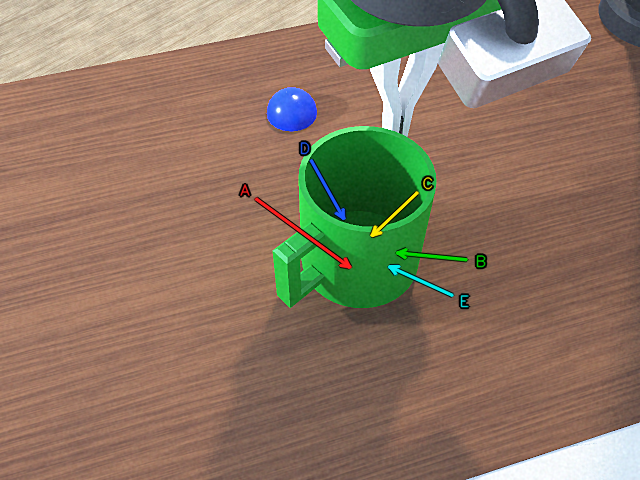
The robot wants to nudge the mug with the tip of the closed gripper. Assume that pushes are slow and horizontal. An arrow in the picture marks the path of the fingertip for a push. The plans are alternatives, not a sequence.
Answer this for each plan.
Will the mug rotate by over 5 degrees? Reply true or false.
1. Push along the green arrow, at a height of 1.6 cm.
false
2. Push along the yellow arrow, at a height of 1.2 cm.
false
